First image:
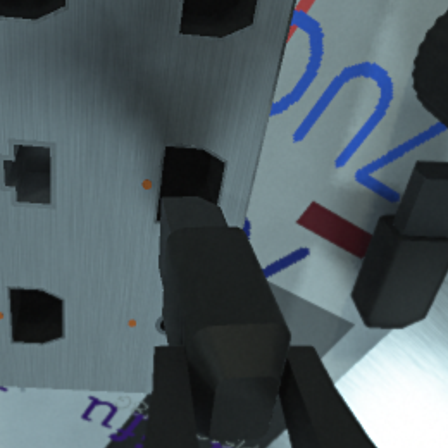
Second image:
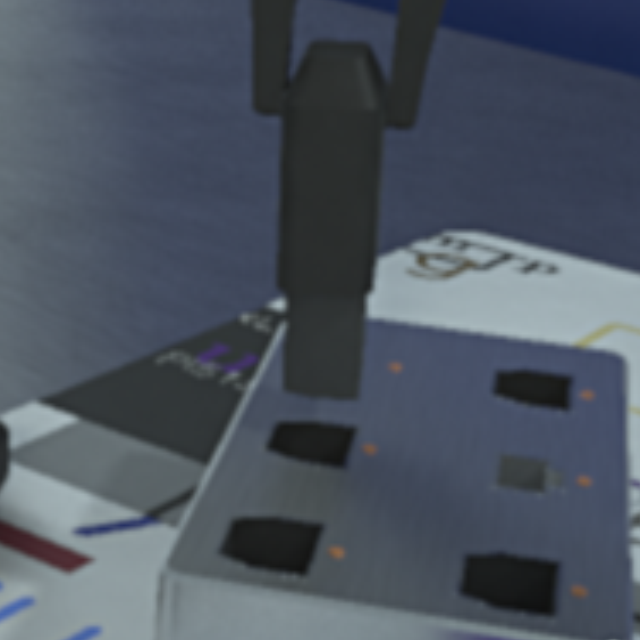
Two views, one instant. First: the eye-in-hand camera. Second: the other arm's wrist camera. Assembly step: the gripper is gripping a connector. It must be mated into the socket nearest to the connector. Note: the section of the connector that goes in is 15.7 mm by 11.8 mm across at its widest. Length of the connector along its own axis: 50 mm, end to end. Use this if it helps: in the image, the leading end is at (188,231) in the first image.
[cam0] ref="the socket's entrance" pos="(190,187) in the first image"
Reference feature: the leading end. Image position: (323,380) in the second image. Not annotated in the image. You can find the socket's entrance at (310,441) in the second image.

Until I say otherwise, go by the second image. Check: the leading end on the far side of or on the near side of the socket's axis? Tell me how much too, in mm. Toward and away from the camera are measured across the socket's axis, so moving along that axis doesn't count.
far side, 6.0 mm
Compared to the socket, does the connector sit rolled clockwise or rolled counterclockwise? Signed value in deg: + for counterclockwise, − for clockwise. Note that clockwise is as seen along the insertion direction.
4
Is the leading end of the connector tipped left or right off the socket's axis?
right
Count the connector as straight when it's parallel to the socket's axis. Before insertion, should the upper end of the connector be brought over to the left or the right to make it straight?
right
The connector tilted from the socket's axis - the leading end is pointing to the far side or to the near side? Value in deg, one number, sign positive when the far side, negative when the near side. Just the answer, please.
0
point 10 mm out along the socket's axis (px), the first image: (195,210)
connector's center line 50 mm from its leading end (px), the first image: (242,409)
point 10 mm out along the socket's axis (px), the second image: (317,380)
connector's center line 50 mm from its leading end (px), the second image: (337,50)
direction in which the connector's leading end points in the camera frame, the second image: [0.00, 0.90, 0.44]
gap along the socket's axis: 7.7 mm
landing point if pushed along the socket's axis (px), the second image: (317,426)
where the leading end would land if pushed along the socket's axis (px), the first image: (185,213)
